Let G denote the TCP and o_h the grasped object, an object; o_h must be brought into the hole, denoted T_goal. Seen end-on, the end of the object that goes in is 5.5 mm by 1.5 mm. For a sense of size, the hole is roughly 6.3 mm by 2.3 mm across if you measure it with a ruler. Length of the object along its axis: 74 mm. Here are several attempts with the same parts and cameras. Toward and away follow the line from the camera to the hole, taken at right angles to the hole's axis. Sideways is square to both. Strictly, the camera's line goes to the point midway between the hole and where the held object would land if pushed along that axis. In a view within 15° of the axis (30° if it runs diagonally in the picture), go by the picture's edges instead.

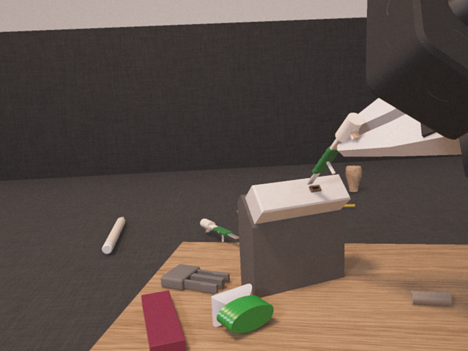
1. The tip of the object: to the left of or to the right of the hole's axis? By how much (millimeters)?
5.8 mm left
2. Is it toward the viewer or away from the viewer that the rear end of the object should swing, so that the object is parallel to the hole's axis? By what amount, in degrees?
1 degree toward
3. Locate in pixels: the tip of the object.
(309, 183)
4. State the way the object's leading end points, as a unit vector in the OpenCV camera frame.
[-0.25, 0.57, 0.78]

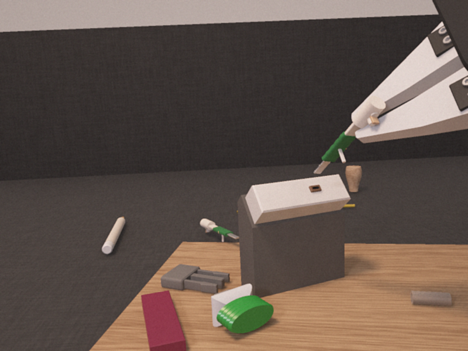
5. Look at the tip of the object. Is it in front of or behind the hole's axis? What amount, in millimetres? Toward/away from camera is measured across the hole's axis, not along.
8.5 mm in front
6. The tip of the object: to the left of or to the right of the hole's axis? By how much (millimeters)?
6.2 mm left
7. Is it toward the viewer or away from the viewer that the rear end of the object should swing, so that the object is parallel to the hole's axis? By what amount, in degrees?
3 degrees toward
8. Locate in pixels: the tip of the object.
(317, 172)
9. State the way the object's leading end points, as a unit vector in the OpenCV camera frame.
[-0.31, 0.55, 0.78]

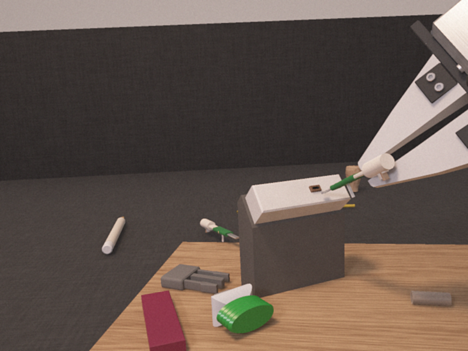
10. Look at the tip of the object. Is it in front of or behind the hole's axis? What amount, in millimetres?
0.4 mm in front
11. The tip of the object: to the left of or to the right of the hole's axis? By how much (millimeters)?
7.0 mm right
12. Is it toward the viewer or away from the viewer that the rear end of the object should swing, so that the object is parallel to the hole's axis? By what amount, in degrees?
10 degrees away
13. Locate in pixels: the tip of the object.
(323, 192)
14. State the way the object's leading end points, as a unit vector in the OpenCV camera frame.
[-0.32, 0.30, 0.90]

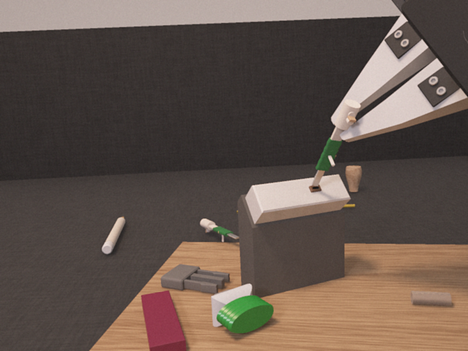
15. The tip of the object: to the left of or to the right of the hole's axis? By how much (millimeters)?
2.0 mm left
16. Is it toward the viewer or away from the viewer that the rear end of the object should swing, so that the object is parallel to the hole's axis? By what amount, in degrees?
11 degrees toward
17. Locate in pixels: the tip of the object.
(314, 185)
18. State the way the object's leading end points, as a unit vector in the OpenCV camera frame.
[-0.21, 0.74, 0.63]

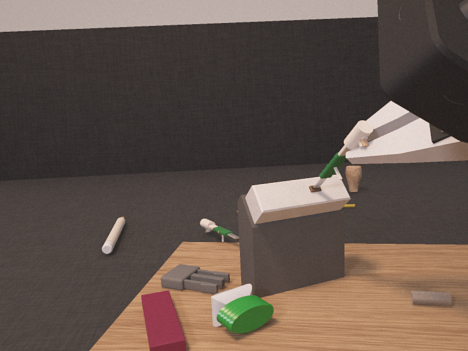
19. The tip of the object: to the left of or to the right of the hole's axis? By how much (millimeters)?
0.0 mm
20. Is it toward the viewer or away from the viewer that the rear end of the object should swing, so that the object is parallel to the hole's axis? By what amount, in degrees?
0 degrees
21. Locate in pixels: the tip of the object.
(315, 187)
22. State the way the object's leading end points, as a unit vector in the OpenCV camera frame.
[-0.26, 0.54, 0.80]

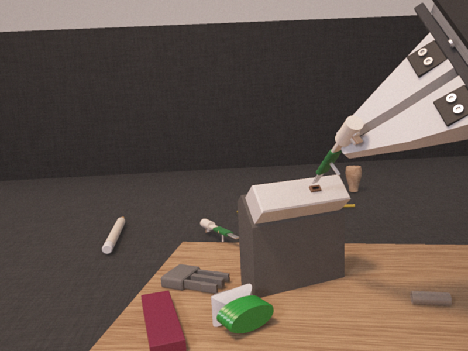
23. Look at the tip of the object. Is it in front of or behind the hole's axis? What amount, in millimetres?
7.2 mm in front
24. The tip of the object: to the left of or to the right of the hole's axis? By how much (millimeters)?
3.1 mm left
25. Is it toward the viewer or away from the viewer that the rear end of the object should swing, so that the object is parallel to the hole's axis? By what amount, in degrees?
8 degrees away
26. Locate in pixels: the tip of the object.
(315, 182)
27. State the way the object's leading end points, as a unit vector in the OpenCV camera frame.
[-0.14, 0.49, 0.86]

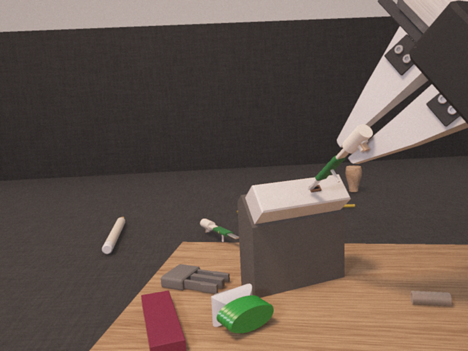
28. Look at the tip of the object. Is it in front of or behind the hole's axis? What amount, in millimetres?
5.6 mm in front
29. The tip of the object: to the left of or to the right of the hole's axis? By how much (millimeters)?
2.6 mm left
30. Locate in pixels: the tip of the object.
(310, 188)
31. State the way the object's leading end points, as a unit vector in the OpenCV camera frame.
[-0.31, 0.52, 0.80]

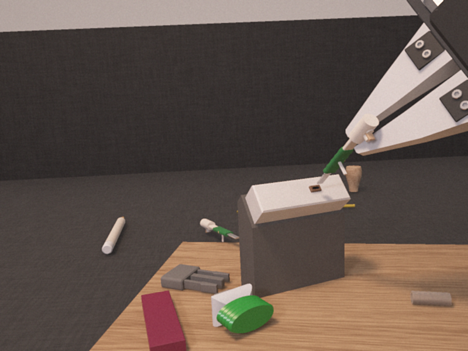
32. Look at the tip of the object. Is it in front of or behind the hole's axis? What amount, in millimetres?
0.0 mm
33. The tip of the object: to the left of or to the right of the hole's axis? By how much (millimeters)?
0.0 mm
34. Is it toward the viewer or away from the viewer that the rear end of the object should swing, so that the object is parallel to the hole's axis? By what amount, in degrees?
0 degrees
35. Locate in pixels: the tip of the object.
(319, 183)
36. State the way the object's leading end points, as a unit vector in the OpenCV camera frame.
[-0.26, 0.54, 0.80]
